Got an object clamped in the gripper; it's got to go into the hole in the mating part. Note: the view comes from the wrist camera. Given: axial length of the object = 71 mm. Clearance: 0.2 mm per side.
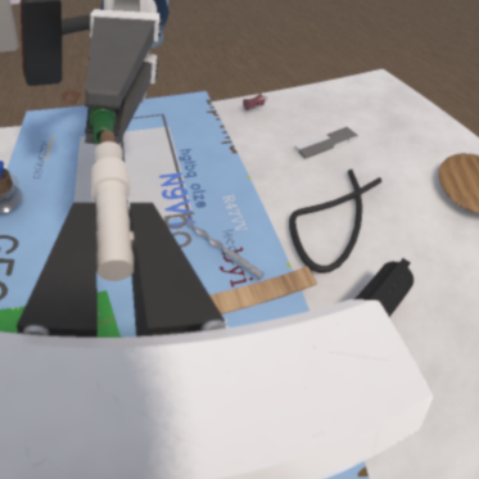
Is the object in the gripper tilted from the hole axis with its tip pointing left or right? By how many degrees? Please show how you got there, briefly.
Tip at (107, 135)
50 mm back along its center line: (112, 218)
If it were straight, that would be at (112, 218)
The difference has a component of 0.0 px left
At about 3.27 px/mm, that's 0.0 / 3.27 = 0.0 mm
Its back end leans asin(0.0 / 50) = 0° that way
=> 0 degrees

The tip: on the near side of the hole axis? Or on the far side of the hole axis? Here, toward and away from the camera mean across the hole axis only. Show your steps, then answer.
Tip at (107, 135), hole at (103, 137)
Gap along the axis ≈ 3.5 mm
Pushed straight in, it lands at (107, 131)
Its miss has a component of 5.5 px to the near side
Scale that way ≈ 1.99 px/mm
Offset = 5.5 / 1.99 = 2.8 mm
=> near side

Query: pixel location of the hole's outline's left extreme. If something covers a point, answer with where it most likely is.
(96, 137)

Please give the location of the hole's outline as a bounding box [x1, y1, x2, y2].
[96, 131, 110, 143]
